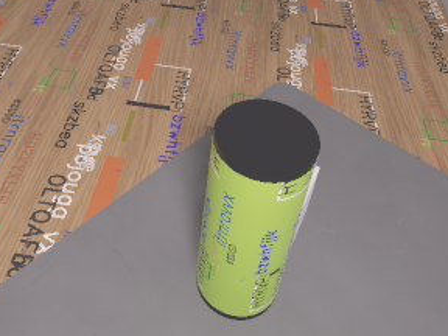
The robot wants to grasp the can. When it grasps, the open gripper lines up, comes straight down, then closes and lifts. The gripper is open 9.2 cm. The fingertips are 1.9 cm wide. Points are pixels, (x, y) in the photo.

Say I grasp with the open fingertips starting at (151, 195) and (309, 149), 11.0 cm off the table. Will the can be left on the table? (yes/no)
no
